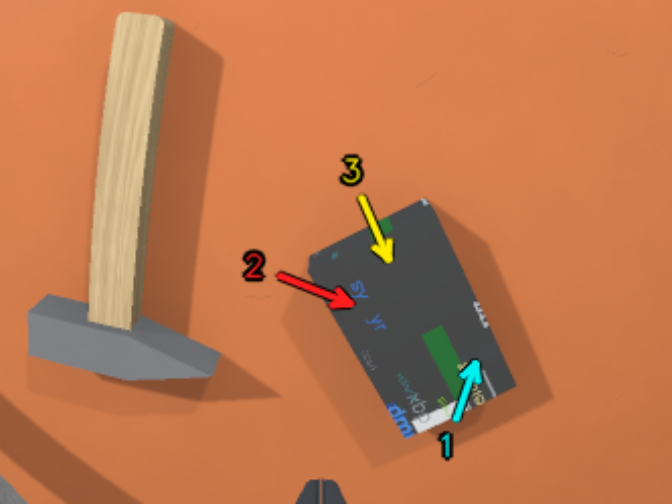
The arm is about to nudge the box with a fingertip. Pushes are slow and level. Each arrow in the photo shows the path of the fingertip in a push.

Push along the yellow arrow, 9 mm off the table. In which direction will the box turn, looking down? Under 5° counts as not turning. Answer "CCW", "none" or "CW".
none
